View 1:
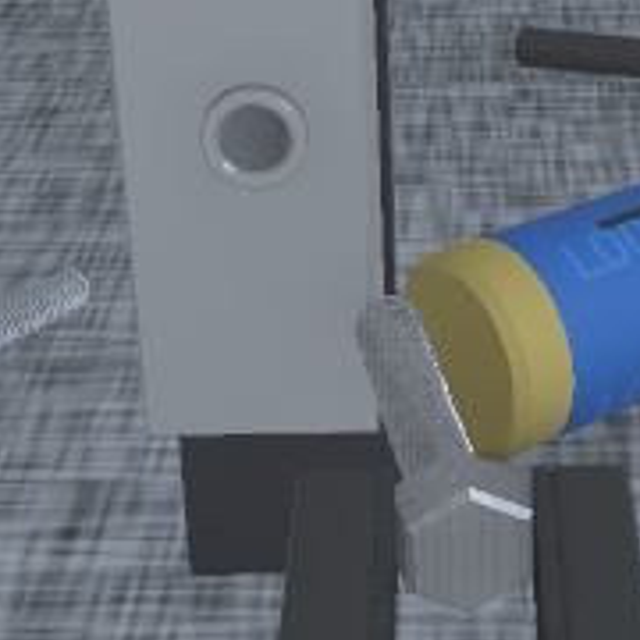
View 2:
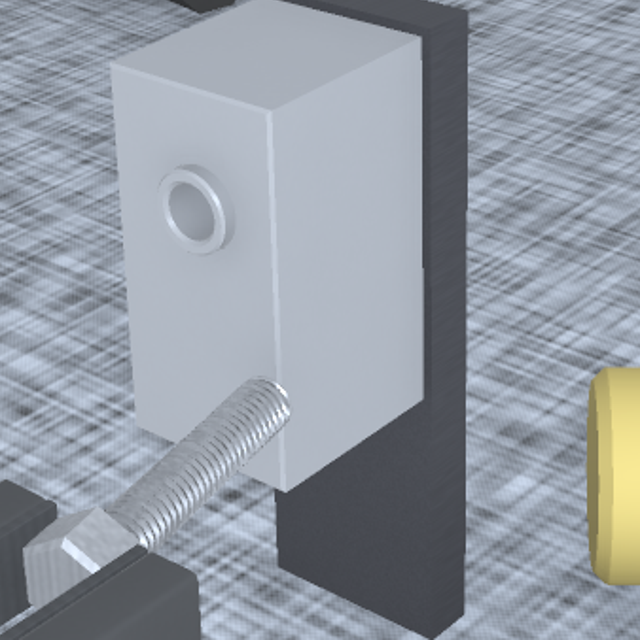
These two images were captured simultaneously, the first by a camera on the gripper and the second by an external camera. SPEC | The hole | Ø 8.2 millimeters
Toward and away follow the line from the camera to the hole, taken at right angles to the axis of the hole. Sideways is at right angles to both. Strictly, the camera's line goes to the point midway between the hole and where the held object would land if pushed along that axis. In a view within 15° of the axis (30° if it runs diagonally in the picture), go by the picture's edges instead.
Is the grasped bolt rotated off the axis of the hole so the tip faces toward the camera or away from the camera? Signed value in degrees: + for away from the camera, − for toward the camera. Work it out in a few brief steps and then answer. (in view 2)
Tip at (267, 401)
30 mm back along its center line: (146, 515)
If it were straight, that would be at (108, 501)
The difference has a component of 22.0 px toward the camera
At about 4.75 px/mm, that's 22.0 / 4.75 = 4.6 mm
Its rear end leans asin(4.6 / 30) = 9° that way, so its tip points away from the camera
Answer: 9
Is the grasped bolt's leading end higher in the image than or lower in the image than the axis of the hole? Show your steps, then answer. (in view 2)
Tip at (267, 401), hole at (188, 213)
Gap along the axis ≈ 2.1 mm
Pushed straight in, it lands at (277, 394)
Its miss has a component of 201.2 px down in the image
Scale that way ≈ 7.54 px/mm
Offset = 201.2 / 7.54 = 26.7 mm
Answer: lower
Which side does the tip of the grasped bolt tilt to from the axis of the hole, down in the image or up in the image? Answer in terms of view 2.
up
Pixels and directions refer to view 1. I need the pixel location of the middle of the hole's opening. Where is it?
(253, 141)
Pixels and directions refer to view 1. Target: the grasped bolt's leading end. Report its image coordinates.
(386, 324)
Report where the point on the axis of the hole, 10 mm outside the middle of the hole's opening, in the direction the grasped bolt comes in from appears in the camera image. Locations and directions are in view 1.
(244, 177)
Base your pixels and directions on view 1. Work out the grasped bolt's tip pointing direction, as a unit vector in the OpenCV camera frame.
[-0.19, -0.38, 0.90]
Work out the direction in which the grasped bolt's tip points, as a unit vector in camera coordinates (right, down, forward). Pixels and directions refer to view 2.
[0.51, -0.38, 0.77]
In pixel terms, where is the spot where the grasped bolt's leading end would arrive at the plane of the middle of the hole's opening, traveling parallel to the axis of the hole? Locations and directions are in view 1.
(387, 315)
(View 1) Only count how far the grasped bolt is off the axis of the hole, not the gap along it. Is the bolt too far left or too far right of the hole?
right
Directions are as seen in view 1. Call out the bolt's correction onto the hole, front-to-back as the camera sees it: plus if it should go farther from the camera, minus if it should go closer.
-19.9 mm
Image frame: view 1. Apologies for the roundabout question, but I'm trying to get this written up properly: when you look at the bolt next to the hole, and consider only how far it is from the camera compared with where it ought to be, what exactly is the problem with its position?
It's too far from the camera
